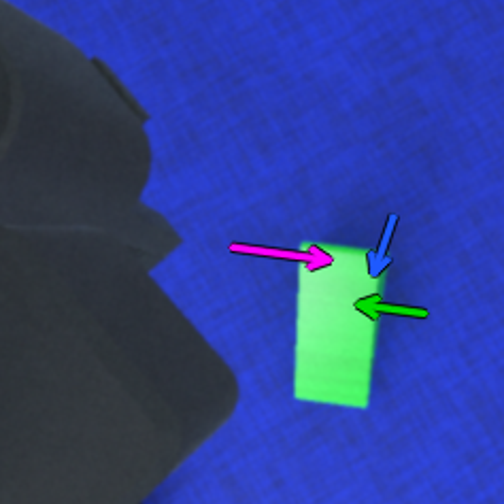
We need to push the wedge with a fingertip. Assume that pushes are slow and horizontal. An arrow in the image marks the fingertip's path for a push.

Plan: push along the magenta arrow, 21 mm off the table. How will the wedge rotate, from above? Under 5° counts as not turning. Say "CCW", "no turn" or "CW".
CW
